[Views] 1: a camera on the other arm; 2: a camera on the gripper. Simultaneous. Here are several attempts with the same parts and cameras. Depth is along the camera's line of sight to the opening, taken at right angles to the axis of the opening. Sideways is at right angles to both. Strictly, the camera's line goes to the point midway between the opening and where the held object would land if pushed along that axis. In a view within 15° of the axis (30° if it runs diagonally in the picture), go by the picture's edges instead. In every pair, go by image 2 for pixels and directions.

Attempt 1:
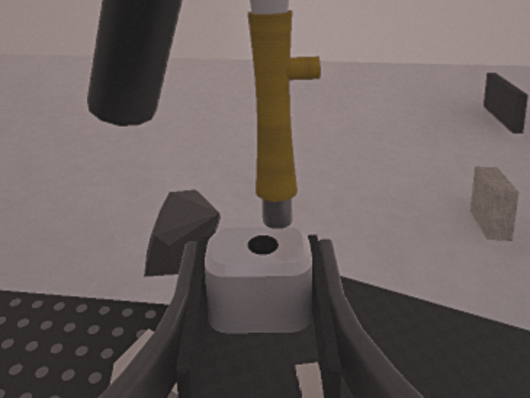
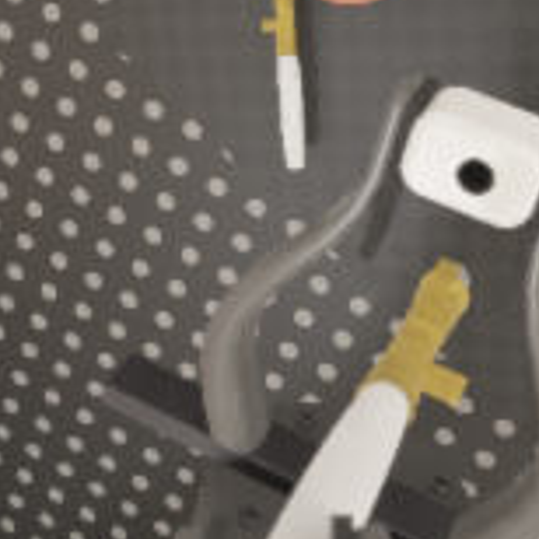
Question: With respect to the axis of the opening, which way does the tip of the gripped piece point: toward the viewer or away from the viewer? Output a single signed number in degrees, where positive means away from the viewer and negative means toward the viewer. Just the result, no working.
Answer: 2

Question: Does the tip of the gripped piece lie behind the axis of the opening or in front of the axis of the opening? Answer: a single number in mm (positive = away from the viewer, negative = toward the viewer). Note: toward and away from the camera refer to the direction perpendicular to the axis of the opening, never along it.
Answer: 12

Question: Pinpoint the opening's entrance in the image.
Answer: (475, 176)

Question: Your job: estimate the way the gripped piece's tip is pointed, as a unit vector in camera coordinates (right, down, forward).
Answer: [0.37, -0.28, 0.88]

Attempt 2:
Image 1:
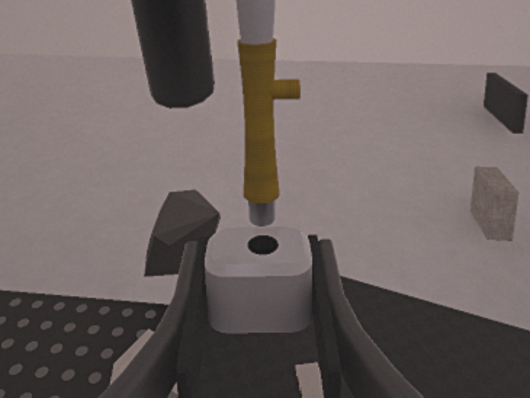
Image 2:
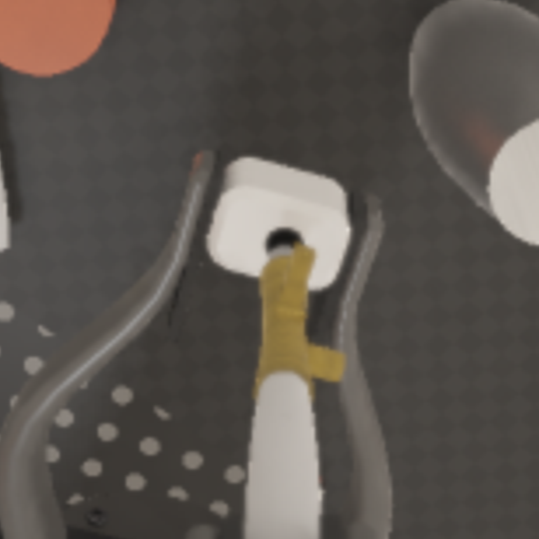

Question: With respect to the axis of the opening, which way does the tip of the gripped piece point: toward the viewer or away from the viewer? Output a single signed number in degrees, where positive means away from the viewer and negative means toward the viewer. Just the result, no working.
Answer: 0

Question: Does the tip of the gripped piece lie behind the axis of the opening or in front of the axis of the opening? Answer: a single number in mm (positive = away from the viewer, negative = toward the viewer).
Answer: 0

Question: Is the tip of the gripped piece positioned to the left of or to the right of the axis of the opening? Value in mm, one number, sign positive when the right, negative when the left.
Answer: 0

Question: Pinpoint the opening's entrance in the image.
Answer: (284, 245)

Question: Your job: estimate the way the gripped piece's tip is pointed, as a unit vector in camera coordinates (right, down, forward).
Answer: [0.02, -0.31, 0.95]

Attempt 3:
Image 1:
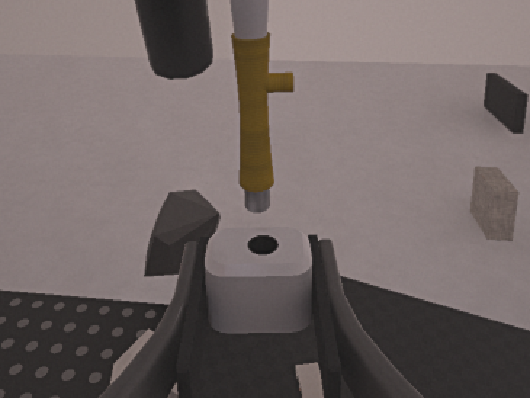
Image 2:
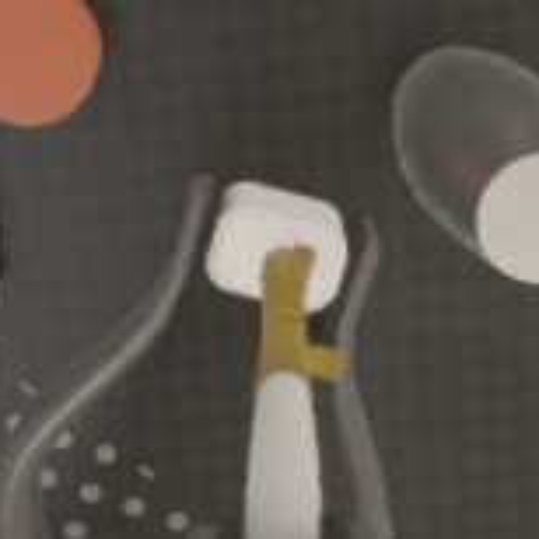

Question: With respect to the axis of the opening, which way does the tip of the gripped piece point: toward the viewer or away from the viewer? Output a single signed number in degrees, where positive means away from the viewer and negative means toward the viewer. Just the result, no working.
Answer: -4

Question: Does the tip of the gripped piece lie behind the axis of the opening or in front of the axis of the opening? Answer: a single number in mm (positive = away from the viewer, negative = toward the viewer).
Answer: -4

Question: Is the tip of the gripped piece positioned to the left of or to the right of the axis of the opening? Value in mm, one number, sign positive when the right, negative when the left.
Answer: 0

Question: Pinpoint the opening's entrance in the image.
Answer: (283, 265)

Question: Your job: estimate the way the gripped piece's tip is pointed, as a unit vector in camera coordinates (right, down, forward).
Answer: [0.02, -0.31, 0.95]

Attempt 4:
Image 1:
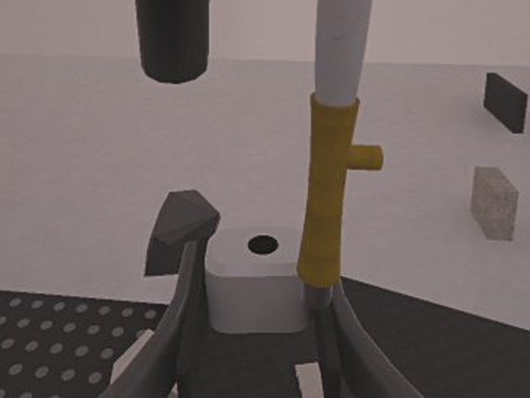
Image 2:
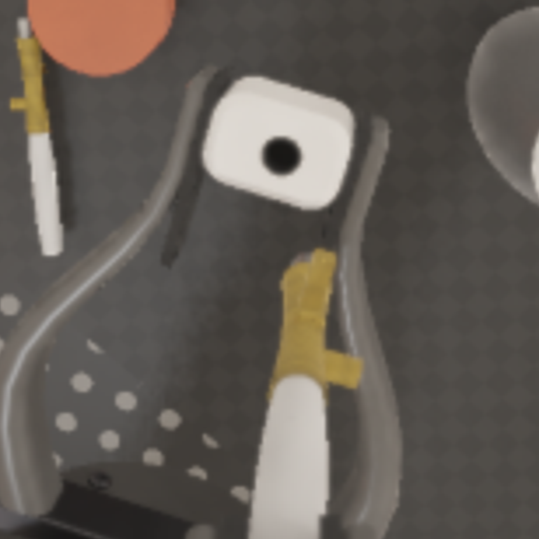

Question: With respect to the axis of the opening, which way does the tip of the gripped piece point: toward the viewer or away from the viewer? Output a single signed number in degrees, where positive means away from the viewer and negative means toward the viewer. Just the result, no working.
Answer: -4

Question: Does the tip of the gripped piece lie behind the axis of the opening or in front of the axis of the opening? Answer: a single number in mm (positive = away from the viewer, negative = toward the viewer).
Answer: 17

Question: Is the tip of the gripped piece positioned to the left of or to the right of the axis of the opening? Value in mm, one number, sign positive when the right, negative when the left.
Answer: 10

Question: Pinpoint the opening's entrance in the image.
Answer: (281, 156)

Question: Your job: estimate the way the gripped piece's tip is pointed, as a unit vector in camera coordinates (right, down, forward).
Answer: [0.07, -0.29, 0.95]

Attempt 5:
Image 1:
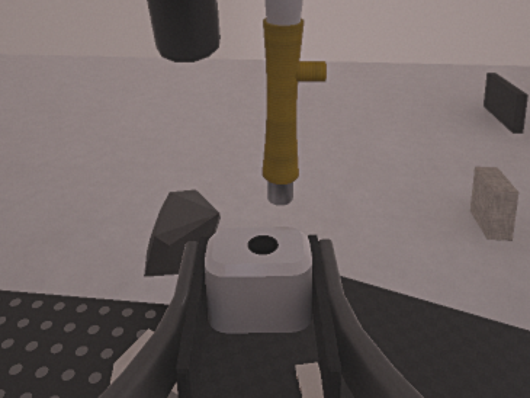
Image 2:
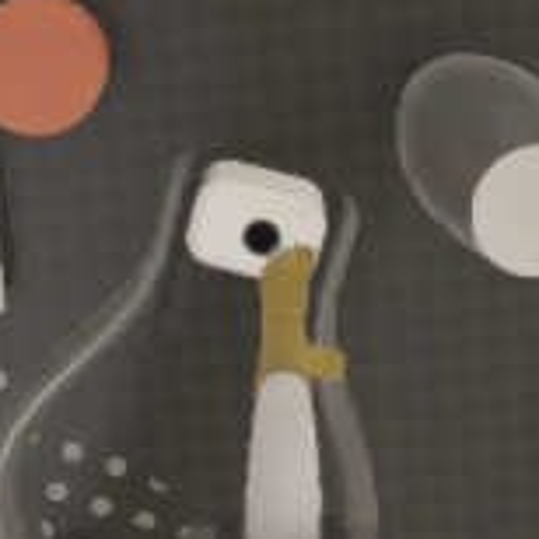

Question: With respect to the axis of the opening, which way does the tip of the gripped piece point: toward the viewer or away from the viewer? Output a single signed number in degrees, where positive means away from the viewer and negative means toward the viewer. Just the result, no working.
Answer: -6

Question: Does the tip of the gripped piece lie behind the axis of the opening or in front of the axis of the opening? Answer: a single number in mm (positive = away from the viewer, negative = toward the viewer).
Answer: 0

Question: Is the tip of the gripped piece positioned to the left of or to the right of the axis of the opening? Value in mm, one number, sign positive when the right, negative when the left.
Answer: 4

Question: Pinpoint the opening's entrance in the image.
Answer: (261, 237)

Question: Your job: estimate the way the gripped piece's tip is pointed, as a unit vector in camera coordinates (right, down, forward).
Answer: [0.02, -0.31, 0.95]

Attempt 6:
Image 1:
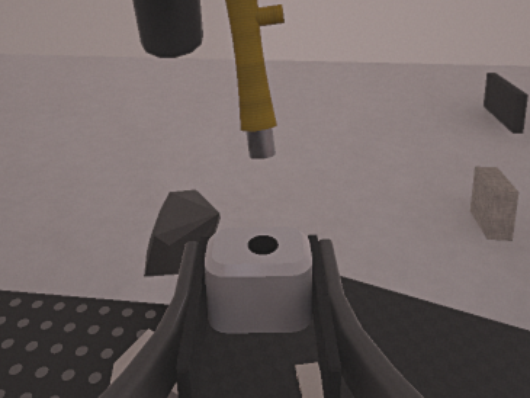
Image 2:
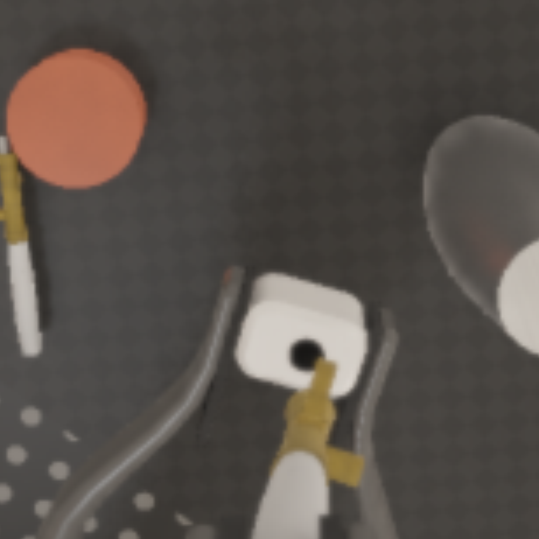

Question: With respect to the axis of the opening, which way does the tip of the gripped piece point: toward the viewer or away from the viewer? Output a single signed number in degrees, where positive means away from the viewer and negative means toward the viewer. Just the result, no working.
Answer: 14

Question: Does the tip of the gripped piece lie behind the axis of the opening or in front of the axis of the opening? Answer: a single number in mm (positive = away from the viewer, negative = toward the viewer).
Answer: -1

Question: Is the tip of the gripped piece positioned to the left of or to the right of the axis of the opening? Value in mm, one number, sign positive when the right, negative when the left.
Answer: 1

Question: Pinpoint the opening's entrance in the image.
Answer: (306, 355)

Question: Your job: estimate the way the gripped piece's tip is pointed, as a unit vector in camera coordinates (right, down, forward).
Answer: [0.08, 0.02, 1.00]
